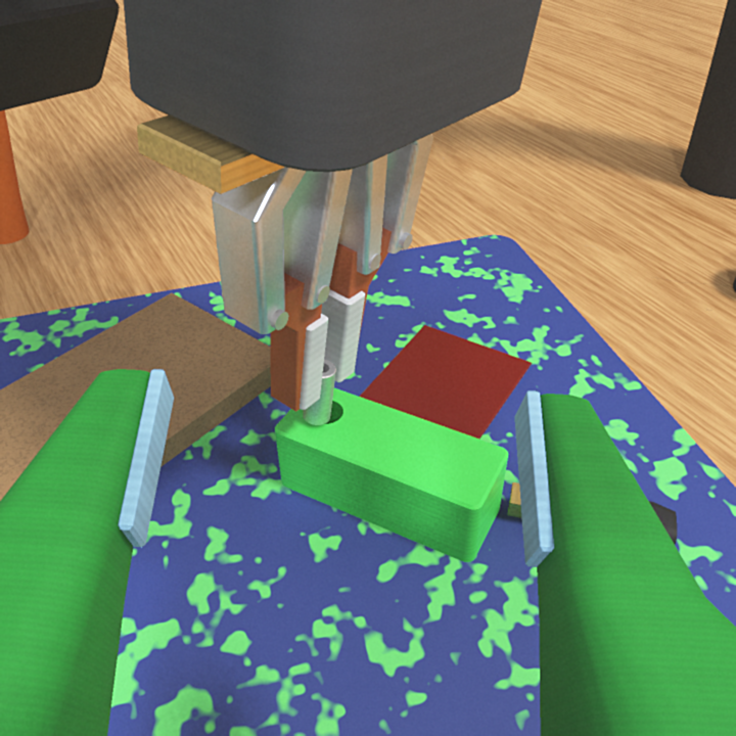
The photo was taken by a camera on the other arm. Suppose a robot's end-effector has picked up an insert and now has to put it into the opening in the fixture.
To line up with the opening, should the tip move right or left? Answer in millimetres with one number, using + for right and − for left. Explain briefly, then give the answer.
Tip at (316, 415), opening at (325, 411)
Gap along the axis ≈ 1.6 mm
Pushed straight in, it lands at (316, 419)
Its miss has a component of 9.5 px left
Scale that way ≈ 3.36 px/mm
Offset = 9.5 / 3.36 = 2.8 mm
=> 2.8

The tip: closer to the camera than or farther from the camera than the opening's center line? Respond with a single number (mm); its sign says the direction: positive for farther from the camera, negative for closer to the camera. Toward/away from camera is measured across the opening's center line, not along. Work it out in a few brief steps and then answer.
Tip at (316, 415), opening at (325, 411)
Gap along the axis ≈ 1.6 mm
Pushed straight in, it lands at (316, 419)
Its miss has a component of 6.8 px closer to the camera
Scale that way ≈ 2.33 px/mm
Offset = 6.8 / 2.33 = 2.9 mm
=> -2.9

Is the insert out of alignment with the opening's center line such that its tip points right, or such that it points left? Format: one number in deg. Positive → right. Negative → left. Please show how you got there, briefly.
Tip at (316, 415)
10 mm back along its center line: (319, 390)
If it were straight, that would be at (314, 390)
The difference has a component of 4.6 px right
At about 3.5 px/mm, that's 4.6 / 3.5 = 1.3 mm
Its top leans asin(1.3 / 10) = 7° that way, so its tip points left
=> -7

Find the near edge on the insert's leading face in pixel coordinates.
(317, 425)

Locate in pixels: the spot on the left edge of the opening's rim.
(308, 413)

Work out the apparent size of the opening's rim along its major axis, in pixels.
35

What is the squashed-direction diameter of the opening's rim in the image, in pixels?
24

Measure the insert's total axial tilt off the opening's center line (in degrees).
8
